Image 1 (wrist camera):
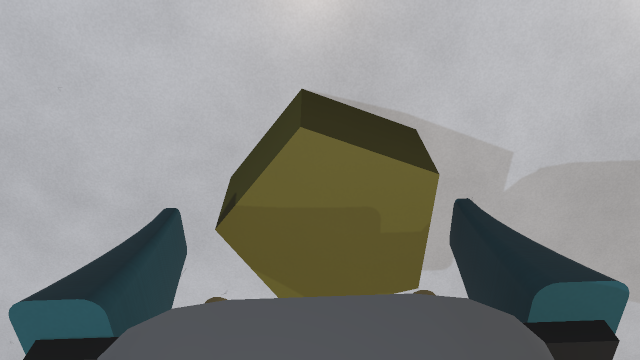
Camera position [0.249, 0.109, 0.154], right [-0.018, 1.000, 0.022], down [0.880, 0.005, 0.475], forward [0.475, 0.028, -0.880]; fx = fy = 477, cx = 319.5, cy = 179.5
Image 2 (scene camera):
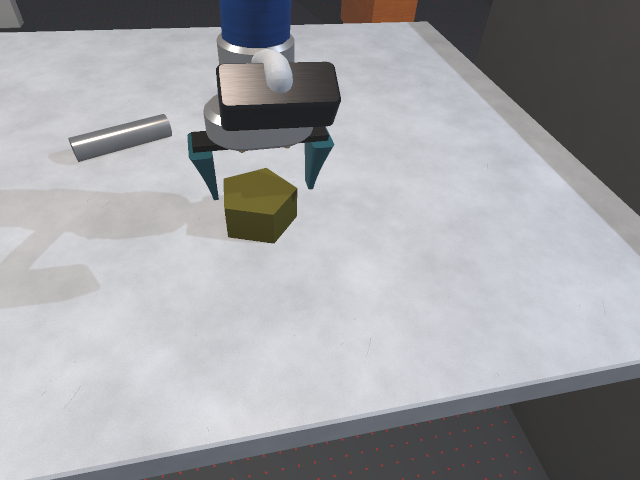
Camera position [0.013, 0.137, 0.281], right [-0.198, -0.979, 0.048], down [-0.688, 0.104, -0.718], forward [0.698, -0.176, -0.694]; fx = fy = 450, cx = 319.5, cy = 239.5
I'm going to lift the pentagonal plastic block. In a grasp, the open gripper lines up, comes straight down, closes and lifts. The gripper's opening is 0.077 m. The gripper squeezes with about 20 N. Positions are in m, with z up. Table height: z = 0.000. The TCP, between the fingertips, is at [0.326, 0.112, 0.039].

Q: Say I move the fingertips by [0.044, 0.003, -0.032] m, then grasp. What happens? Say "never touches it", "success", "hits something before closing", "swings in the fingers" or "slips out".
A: slips out

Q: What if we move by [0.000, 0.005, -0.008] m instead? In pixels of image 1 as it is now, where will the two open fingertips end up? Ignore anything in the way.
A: [205, 215] and [459, 207]

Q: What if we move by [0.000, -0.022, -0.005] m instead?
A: [111, 221] and [372, 212]

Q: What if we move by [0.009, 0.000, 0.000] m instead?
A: [187, 256] and [446, 248]
